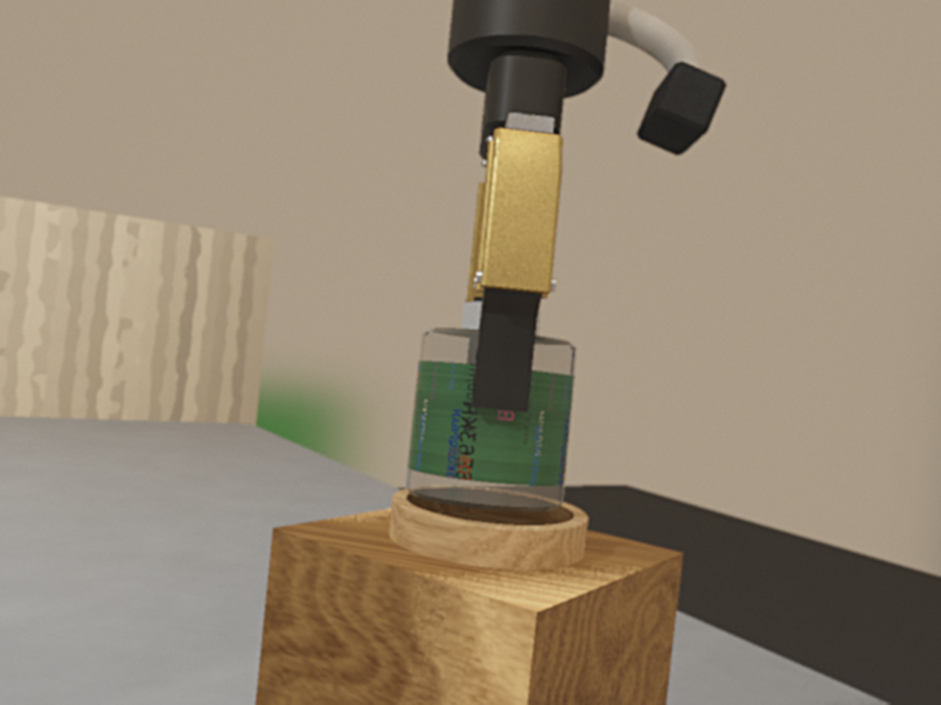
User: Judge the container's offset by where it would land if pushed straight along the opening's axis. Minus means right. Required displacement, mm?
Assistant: -2.9 mm

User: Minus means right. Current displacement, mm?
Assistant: 2.9 mm

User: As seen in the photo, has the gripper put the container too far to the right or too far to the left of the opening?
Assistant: It has put it too far to the left.

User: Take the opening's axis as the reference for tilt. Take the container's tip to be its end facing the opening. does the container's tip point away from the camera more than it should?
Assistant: no
